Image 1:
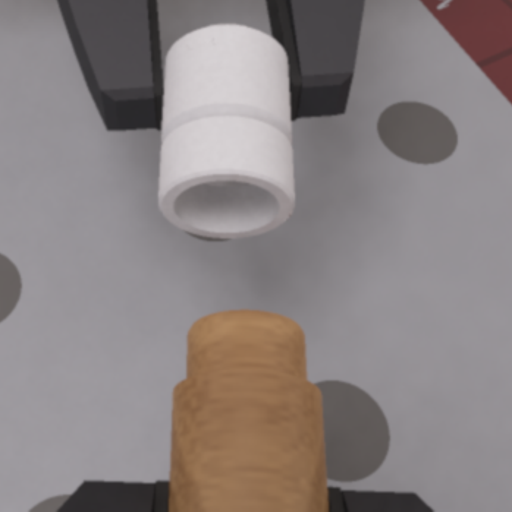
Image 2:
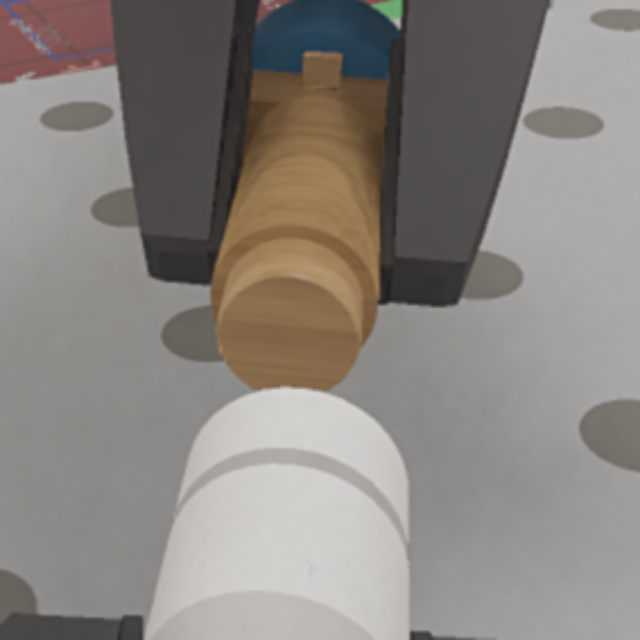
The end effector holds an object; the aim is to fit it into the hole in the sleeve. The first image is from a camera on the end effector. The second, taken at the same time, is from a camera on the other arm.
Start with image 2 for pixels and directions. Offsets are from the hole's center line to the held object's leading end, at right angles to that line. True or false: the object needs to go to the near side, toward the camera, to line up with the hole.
False
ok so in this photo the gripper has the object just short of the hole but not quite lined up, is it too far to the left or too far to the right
too far to the left
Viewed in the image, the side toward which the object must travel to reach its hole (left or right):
Right
